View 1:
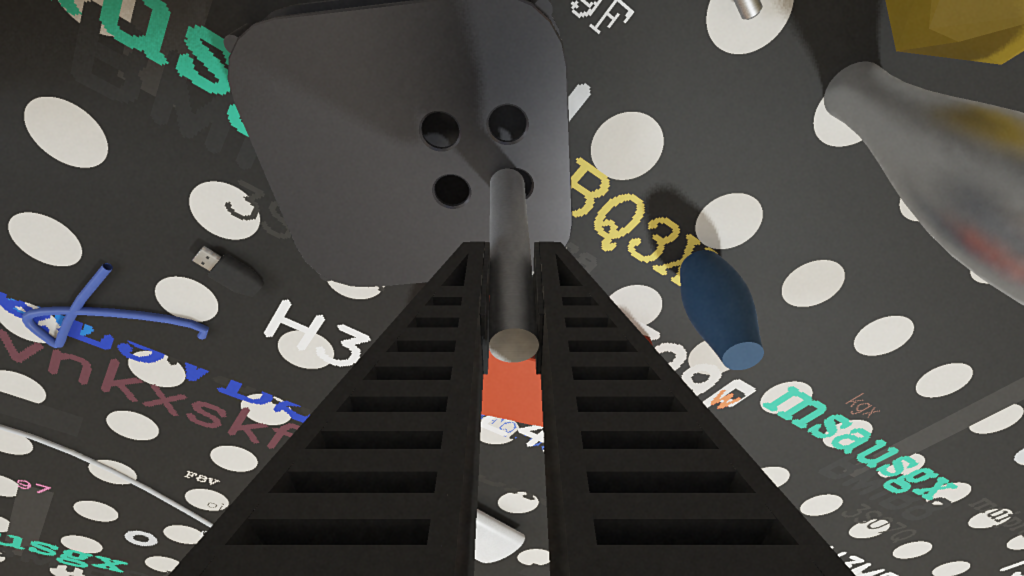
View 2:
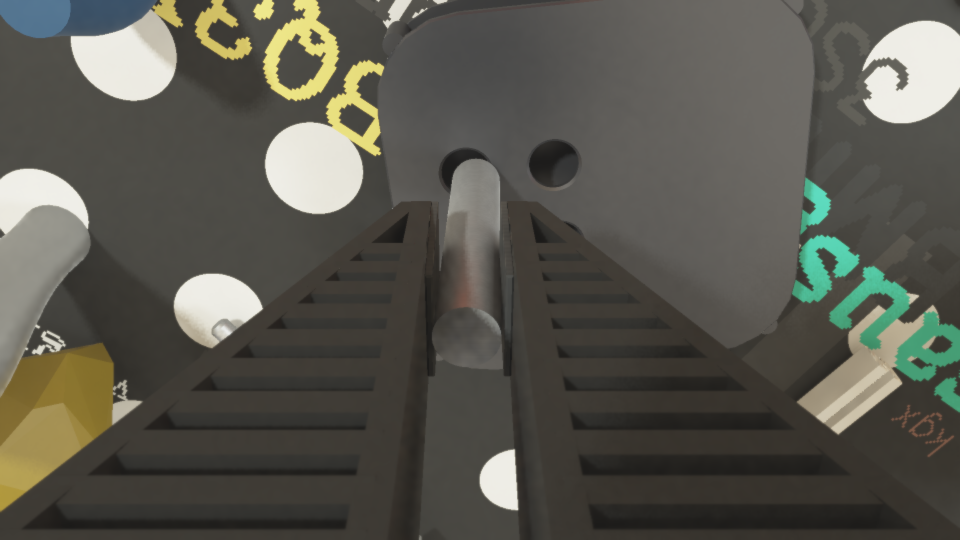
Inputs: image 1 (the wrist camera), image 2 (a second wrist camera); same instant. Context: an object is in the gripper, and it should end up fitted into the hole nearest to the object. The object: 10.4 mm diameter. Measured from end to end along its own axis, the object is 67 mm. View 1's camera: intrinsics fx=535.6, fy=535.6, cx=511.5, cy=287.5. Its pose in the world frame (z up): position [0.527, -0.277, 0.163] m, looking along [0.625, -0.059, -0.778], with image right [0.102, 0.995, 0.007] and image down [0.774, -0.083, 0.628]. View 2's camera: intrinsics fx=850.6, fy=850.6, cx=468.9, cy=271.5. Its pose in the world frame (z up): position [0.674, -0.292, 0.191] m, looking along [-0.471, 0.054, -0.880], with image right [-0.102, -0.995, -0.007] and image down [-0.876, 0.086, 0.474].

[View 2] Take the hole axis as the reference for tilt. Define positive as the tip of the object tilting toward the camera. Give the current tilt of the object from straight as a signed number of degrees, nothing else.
-2

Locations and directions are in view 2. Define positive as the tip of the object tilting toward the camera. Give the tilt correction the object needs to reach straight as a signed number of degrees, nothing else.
2

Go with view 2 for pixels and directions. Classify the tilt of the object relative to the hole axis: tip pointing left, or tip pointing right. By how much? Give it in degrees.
right, 1°

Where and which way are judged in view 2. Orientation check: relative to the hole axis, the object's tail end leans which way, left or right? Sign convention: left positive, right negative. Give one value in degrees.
+1

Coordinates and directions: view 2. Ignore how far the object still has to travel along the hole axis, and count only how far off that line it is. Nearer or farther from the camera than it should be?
farther

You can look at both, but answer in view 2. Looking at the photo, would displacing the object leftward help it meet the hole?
Yes

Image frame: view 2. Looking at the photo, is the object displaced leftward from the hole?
No

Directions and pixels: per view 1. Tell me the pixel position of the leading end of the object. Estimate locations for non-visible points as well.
(507, 184)

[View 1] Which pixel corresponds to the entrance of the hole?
(514, 185)

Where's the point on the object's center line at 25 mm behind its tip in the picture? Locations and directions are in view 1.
(509, 231)

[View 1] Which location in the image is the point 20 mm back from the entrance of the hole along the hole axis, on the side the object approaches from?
(515, 220)

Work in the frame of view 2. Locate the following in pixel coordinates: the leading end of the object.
(476, 181)

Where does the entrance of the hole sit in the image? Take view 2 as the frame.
(466, 173)

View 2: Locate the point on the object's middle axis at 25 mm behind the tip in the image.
(473, 226)

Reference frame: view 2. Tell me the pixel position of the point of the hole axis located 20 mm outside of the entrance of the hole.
(465, 211)

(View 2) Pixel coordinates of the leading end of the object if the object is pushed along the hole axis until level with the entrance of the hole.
(476, 179)

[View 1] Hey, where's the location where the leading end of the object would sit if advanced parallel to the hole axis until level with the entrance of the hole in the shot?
(507, 182)

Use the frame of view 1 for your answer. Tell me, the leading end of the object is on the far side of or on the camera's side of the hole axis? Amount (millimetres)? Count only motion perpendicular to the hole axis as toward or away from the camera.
camera's side, 1.3 mm

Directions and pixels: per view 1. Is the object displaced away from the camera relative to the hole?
No

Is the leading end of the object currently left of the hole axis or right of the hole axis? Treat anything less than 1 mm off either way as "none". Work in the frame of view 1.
left

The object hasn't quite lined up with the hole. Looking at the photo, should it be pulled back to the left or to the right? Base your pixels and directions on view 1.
It should be pulled back to the right.
